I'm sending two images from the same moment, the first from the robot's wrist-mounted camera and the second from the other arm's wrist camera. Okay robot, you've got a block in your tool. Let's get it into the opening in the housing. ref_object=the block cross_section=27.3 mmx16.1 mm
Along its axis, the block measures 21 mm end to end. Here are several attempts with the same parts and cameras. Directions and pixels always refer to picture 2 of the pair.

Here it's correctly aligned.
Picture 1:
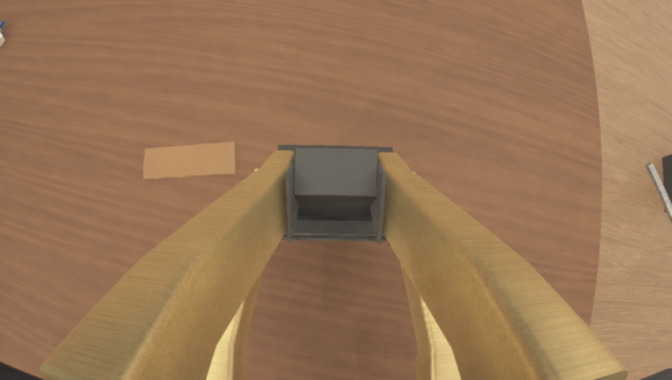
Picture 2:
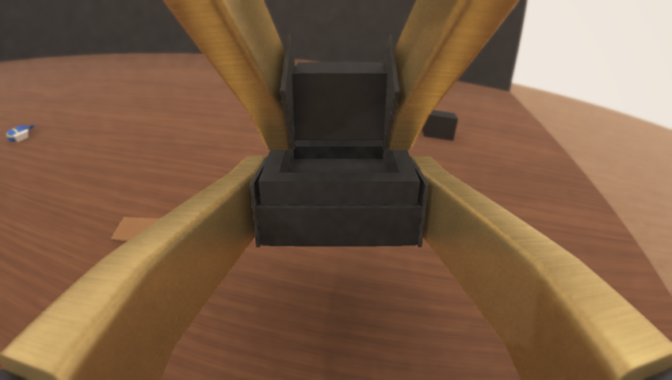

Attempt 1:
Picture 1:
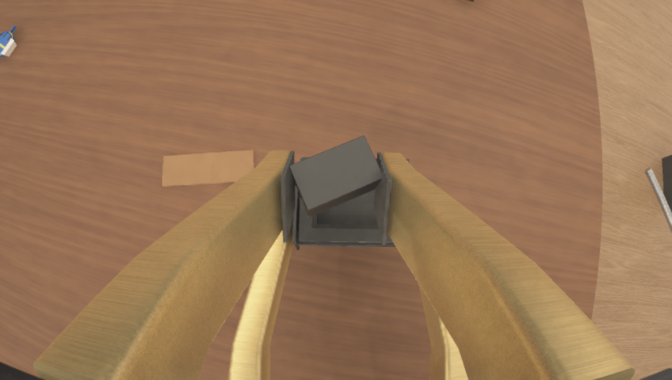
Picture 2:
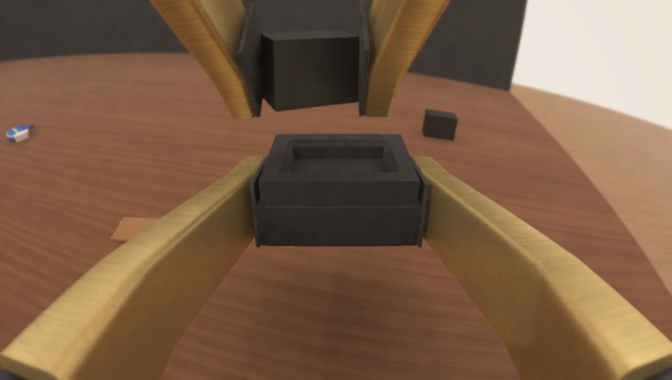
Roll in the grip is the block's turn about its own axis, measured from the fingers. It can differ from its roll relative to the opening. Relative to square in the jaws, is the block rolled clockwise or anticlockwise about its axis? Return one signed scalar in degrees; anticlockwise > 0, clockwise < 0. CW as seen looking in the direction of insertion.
25
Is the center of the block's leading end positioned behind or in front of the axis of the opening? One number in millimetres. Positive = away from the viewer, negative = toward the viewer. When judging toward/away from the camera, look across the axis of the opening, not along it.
3
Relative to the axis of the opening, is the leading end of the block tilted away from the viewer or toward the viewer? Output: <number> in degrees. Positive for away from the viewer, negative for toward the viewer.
0
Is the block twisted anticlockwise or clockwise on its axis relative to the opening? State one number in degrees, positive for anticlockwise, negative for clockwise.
25

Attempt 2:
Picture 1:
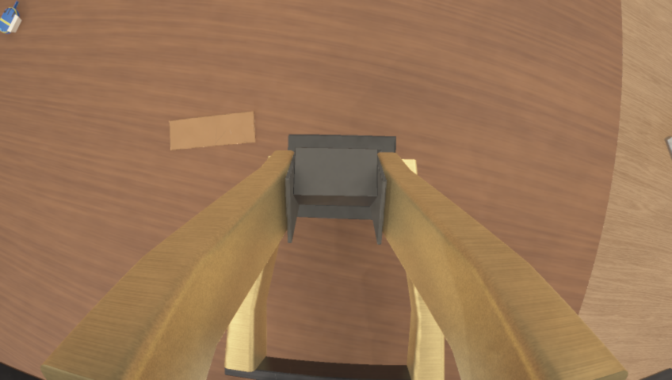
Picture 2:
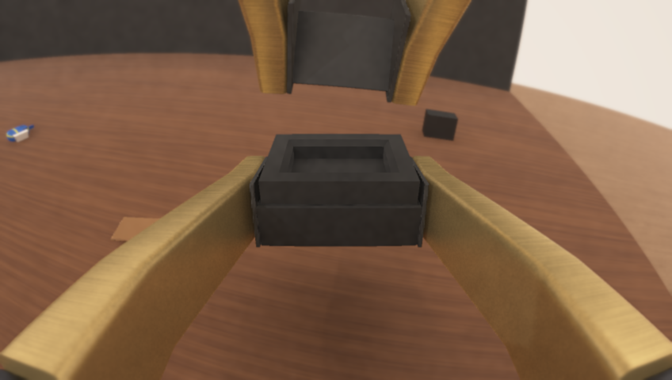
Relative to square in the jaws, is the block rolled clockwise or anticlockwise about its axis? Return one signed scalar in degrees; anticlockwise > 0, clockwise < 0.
0
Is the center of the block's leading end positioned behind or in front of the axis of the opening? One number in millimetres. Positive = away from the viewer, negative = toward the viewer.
-2
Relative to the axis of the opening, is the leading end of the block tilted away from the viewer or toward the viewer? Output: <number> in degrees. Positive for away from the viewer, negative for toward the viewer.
-14
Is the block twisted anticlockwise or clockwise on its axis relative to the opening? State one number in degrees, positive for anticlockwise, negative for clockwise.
1

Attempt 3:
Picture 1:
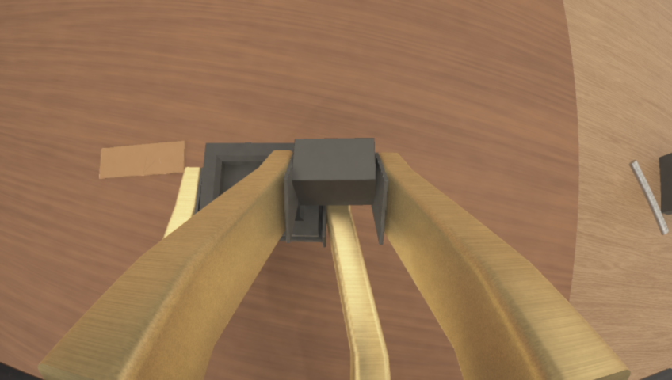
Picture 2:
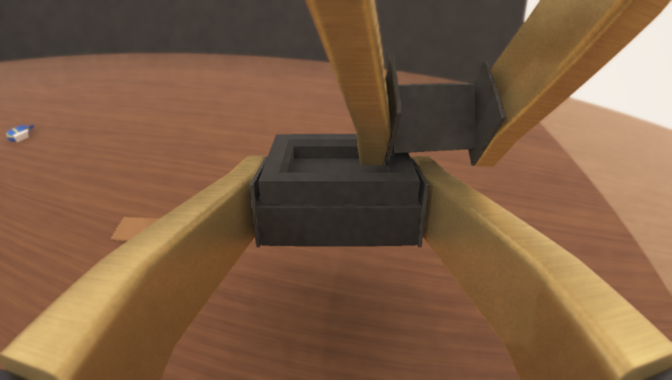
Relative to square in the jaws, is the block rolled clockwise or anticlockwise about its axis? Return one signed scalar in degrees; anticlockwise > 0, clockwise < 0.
-1
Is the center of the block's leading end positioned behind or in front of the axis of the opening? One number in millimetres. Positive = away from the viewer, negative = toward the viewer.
5
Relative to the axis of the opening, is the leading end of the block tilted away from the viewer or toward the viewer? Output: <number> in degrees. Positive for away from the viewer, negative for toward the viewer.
-13
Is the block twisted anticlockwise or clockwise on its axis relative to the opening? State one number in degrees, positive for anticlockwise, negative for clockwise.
0

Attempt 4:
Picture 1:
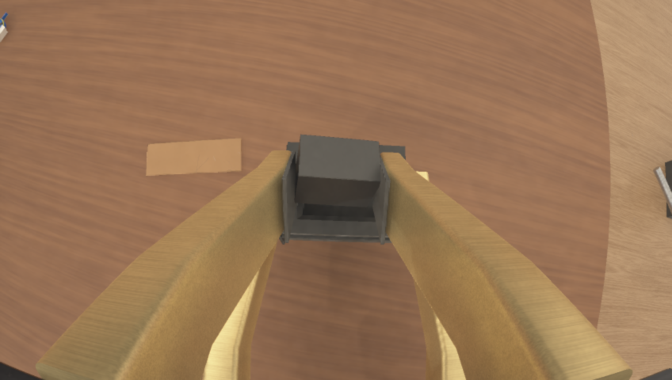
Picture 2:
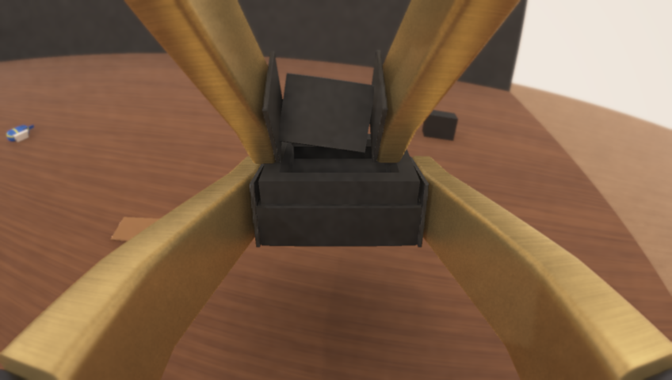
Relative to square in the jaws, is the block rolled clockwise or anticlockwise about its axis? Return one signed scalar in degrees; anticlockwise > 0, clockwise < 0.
1
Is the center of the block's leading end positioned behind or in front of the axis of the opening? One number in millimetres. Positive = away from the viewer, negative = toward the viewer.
0
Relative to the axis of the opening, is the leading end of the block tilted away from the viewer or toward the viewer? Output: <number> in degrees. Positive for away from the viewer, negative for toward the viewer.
-15
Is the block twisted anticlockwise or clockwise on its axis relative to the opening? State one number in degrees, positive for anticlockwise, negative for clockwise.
1
